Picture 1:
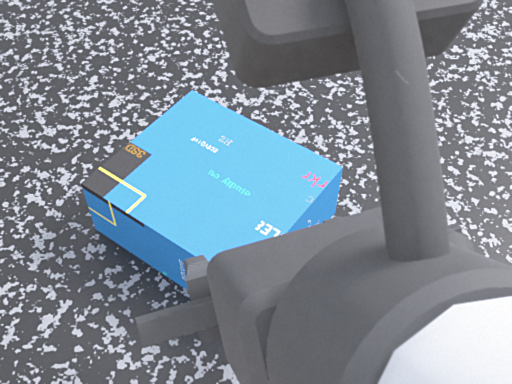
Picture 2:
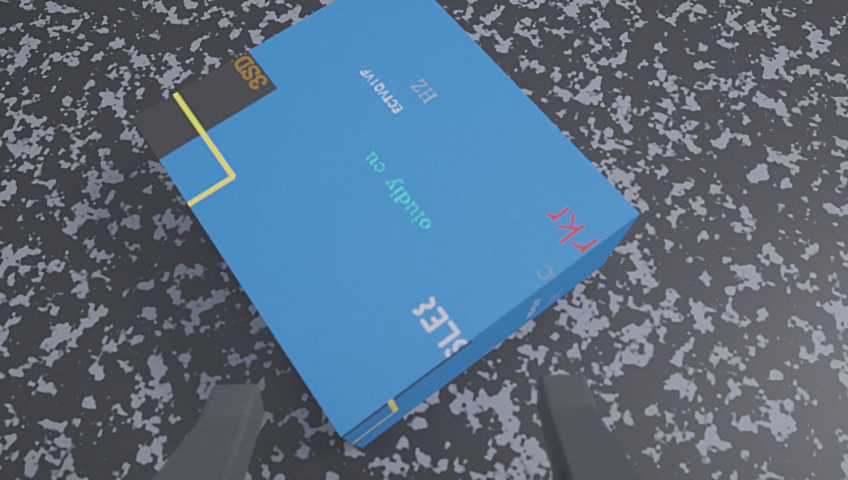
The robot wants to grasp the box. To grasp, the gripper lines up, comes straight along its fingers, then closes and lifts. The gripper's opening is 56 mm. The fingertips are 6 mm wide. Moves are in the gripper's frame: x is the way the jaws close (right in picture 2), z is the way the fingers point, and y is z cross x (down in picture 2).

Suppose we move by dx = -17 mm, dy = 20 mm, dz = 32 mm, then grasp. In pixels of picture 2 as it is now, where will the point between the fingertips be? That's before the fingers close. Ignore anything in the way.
(342, 371)

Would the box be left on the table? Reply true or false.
true

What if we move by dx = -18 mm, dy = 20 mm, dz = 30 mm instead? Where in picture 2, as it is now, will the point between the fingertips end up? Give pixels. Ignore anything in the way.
(337, 376)

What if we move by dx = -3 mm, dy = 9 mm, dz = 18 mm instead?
(390, 373)

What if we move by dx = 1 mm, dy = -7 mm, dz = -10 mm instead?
(400, 405)

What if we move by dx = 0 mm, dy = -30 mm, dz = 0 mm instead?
(390, 270)

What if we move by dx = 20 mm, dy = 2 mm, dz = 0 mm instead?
(495, 401)

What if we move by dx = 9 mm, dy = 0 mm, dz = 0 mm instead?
(445, 393)
